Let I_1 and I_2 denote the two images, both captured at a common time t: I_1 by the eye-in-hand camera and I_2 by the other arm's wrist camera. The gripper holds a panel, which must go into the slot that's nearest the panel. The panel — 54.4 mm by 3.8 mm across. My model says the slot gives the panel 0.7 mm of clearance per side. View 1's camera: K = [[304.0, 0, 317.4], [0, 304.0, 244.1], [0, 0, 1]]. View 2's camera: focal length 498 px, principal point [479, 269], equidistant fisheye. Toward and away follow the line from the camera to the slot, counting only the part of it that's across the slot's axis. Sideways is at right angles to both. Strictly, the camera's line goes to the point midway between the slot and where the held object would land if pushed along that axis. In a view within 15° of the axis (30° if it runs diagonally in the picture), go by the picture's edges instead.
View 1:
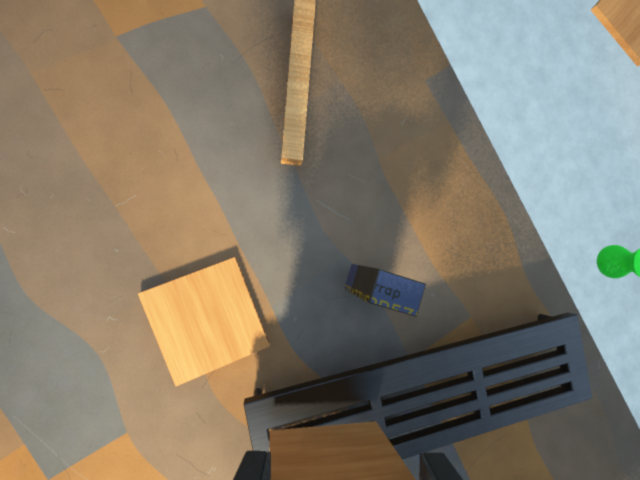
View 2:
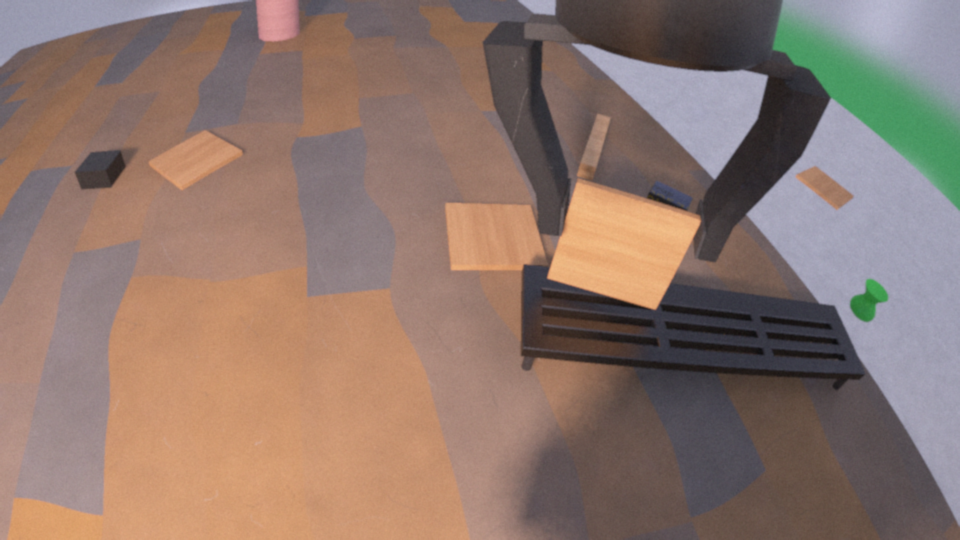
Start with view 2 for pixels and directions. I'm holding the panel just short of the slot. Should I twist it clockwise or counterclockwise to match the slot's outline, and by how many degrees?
Counterclockwise, 11.8 degrees.
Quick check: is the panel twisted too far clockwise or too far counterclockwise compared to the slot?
clockwise
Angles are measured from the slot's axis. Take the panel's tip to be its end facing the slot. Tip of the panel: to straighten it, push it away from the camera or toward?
Away
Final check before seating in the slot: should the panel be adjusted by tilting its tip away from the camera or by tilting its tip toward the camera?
It should be adjusted by tilting its tip 2.2° away from the camera.
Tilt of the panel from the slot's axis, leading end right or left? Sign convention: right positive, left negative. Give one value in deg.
-0.4
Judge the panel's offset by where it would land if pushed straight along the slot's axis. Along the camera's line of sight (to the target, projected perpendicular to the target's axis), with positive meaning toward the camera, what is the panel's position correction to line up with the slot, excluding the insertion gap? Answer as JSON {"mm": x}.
{"mm": -1.1}
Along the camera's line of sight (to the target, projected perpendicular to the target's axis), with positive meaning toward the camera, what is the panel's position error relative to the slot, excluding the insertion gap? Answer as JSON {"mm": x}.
{"mm": 1.1}
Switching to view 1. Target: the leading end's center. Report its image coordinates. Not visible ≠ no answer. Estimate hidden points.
[324, 429]
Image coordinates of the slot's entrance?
[321, 419]
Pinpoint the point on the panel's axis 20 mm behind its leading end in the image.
[332, 454]
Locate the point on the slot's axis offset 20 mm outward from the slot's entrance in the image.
[328, 443]
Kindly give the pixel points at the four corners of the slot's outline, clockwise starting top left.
[267, 430], [370, 400], [372, 409], [269, 439]
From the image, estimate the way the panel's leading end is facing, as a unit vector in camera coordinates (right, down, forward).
[-0.17, 0.05, 0.98]
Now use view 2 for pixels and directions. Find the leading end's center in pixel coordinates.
[602, 291]
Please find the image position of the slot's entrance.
[598, 299]
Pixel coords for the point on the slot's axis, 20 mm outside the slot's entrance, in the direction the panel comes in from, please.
[610, 270]
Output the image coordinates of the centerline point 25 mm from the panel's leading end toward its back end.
[619, 252]
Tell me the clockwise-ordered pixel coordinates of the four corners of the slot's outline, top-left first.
[542, 288], [649, 301], [651, 309], [542, 296]
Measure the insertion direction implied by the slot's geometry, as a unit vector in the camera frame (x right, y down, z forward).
[-0.11, 0.71, 0.70]
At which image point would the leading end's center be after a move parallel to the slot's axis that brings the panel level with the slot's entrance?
[598, 301]
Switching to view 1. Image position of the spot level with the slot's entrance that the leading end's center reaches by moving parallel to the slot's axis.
[321, 421]
